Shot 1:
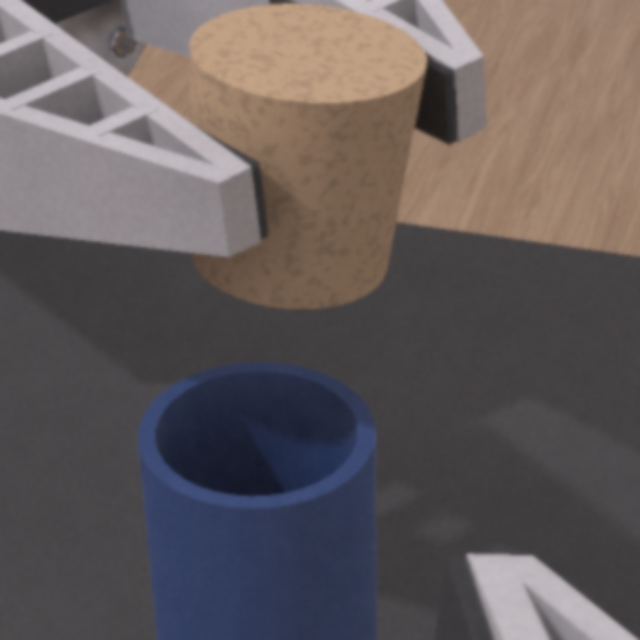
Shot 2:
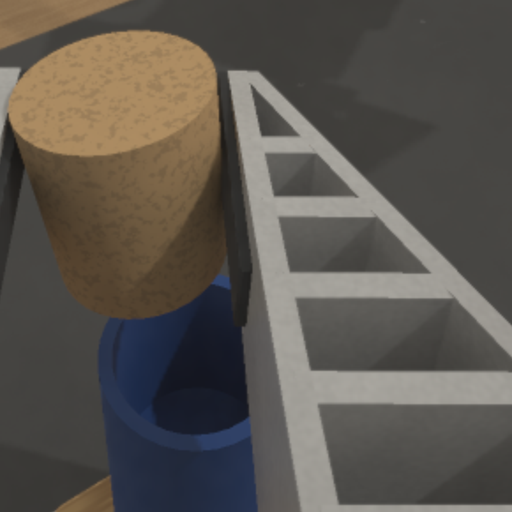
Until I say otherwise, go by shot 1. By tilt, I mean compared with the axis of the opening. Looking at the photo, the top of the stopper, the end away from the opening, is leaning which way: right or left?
right
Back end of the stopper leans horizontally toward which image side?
Right
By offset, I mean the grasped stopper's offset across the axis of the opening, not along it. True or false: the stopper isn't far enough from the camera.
False
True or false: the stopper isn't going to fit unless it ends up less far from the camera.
True
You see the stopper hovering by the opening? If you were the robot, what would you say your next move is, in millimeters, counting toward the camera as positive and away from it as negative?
+4 mm
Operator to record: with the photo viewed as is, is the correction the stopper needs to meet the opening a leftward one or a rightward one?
Leftward
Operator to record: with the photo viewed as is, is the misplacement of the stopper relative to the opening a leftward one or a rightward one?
Rightward
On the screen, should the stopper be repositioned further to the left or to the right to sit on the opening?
It should be repositioned further to the left.
